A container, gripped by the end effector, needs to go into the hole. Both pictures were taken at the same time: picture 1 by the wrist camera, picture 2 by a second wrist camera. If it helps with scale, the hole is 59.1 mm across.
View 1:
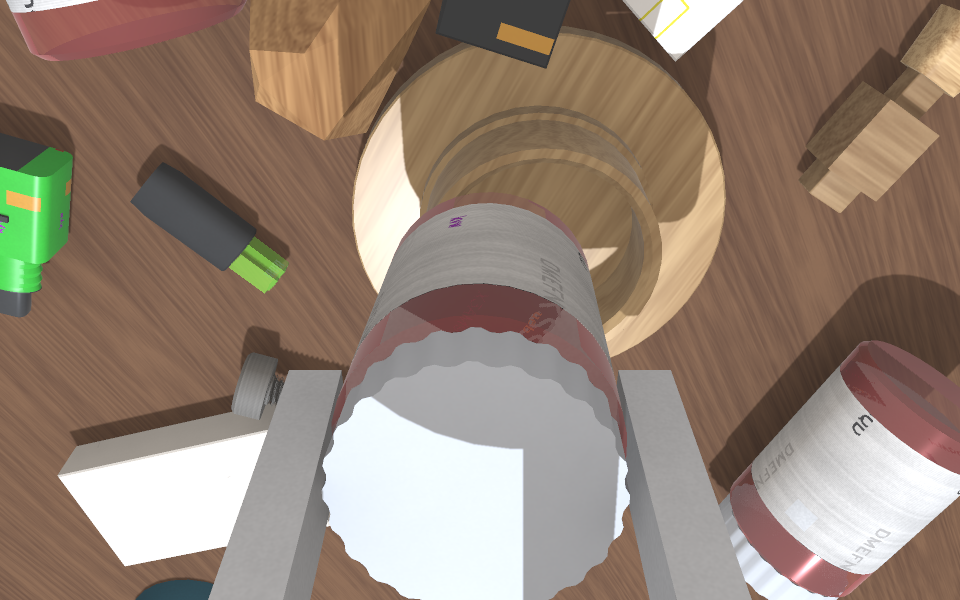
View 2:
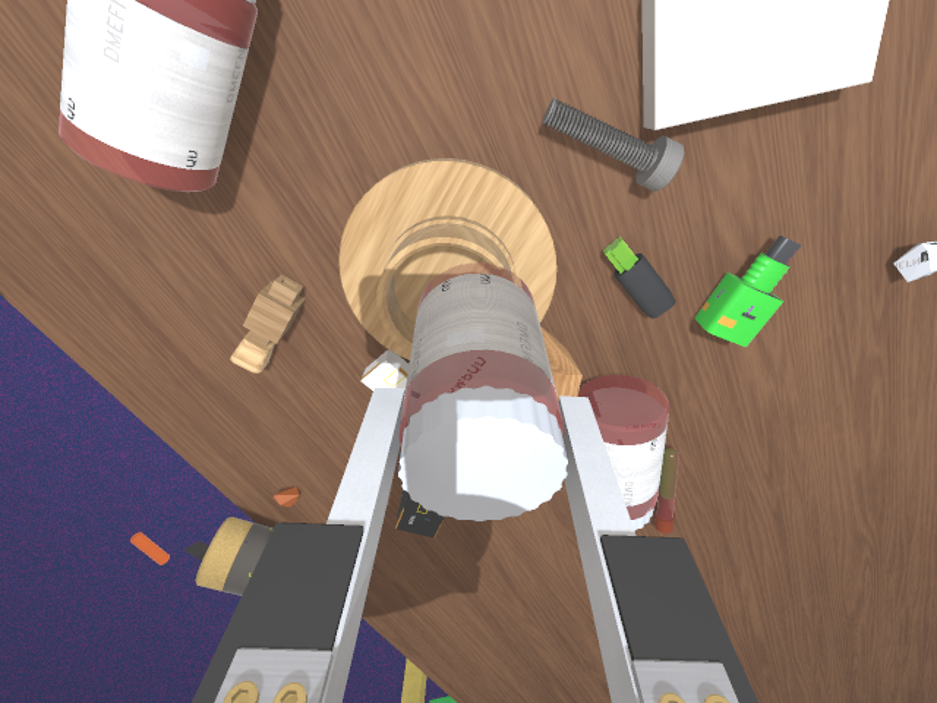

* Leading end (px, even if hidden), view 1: [489, 286]
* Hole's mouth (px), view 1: [541, 263]
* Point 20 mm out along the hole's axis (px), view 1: [546, 299]
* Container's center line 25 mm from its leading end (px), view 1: [486, 326]
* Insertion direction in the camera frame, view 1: [0.00, -0.52, 0.86]
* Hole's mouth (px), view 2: [446, 306]
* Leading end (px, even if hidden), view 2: [476, 313]
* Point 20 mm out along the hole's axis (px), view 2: [443, 325]
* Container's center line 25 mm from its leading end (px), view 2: [478, 346]
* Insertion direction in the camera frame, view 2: [0.00, -0.52, 0.86]
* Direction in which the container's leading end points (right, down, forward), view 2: [-0.03, -0.62, 0.79]
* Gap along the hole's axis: 10.3 mm
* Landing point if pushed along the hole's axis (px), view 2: [476, 304]
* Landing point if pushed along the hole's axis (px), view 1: [489, 268]

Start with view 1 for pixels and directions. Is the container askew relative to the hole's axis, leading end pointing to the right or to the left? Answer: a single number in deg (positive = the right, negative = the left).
2

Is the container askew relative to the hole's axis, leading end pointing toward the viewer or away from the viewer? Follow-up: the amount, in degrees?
7 degrees away

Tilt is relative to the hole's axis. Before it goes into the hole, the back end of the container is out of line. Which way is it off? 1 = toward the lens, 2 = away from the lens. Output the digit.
1

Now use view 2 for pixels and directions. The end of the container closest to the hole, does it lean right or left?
It leans left.

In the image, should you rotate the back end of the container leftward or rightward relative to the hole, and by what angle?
Leftward, 3°
